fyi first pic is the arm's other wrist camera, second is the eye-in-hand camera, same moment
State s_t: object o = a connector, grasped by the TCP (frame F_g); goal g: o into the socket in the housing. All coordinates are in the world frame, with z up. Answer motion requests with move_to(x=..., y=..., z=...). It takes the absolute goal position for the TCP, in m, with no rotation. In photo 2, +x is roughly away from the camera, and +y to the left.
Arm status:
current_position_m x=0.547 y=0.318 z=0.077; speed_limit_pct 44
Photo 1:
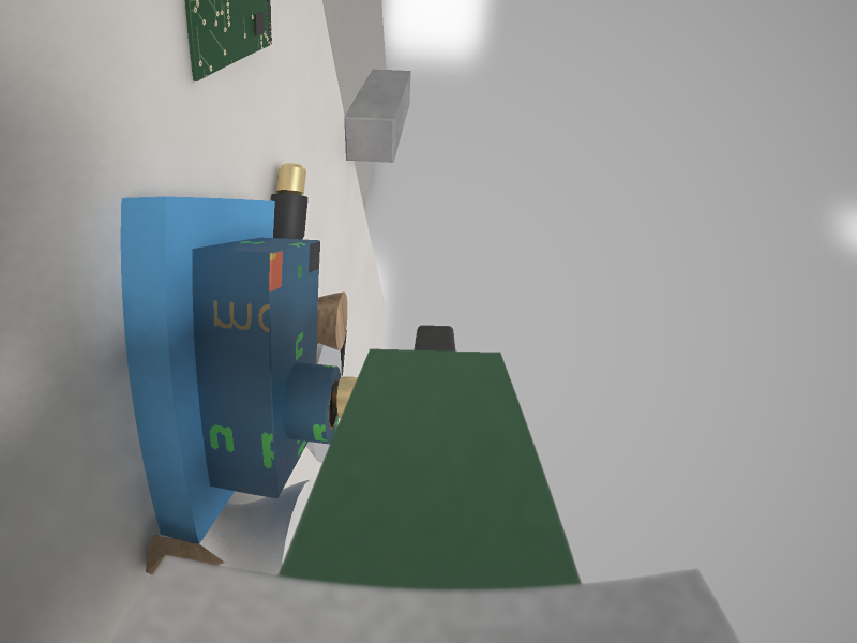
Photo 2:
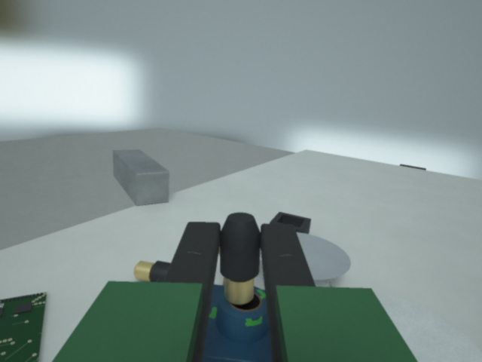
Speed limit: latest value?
44%
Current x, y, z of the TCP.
x=0.547 y=0.318 z=0.077
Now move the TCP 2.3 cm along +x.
move_to(x=0.570, y=0.318, z=0.077)
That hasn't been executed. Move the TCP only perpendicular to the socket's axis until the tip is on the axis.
move_to(x=0.547, y=0.315, z=0.077)
